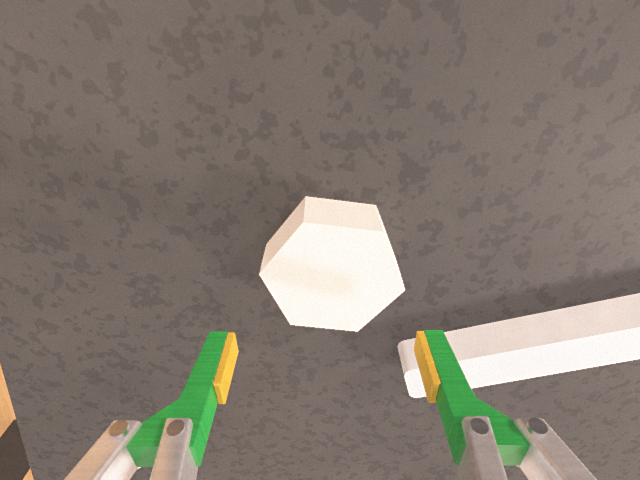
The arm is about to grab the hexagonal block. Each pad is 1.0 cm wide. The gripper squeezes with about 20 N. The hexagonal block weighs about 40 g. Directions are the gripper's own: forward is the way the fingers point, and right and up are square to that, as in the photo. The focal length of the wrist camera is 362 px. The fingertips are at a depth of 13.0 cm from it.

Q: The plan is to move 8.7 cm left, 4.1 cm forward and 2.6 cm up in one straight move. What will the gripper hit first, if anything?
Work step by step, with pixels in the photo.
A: Path of the gripper's tip: [325, 340] to [116, 224]
Height above the table: 3.9 cm to -0.1 cm
After 4.5 cm, a finger hits the hexagonal block at [307, 274].
Answer: The hexagonal block

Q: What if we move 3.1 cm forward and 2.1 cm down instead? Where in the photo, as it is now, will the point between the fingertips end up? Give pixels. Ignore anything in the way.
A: [325, 320]
